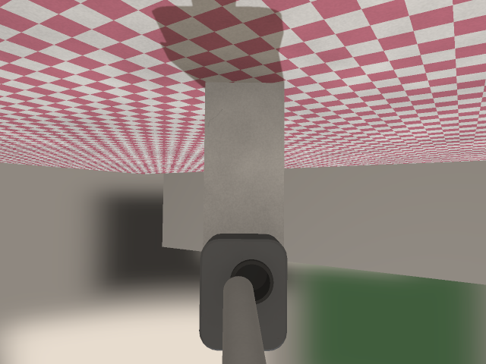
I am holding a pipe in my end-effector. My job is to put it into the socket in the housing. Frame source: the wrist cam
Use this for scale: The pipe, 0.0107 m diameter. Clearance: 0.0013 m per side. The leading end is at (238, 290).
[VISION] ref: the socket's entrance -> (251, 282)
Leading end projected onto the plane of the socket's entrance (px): (238, 288)

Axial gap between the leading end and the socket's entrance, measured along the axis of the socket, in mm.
Unclear when looking along the axis: roughly 0 to 8 mm. A look from the side would help.
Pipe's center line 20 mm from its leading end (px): (240, 320)
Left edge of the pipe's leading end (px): (223, 290)
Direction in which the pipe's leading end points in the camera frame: [-0.04, -0.14, 0.99]

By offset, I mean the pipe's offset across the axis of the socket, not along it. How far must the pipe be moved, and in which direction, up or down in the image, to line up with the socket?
2.1 mm up

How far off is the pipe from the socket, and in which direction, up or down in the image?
2.1 mm down
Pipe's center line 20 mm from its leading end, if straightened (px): (237, 308)

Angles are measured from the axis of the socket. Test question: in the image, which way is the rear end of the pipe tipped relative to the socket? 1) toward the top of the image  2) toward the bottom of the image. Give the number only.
2
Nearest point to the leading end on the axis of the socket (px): (252, 284)
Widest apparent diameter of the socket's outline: 37 px
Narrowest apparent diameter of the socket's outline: 36 px

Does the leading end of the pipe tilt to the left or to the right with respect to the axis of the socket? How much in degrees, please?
Left, 2.4°

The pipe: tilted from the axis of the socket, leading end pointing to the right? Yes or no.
No
